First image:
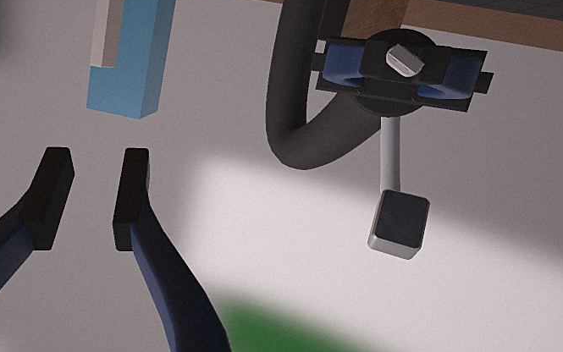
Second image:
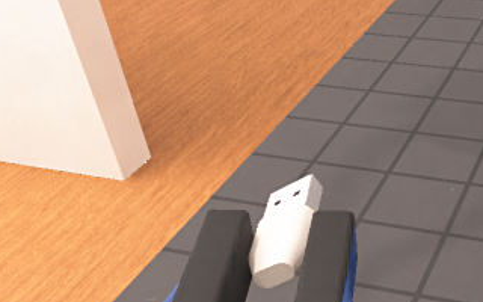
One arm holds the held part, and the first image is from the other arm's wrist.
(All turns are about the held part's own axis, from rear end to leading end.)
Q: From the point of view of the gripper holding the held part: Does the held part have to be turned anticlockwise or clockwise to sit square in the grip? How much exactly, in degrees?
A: clockwise, 30°

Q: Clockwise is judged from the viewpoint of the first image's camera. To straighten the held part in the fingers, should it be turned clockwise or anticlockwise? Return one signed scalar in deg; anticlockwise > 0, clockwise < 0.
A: 30

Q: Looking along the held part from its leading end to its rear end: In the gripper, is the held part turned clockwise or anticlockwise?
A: clockwise
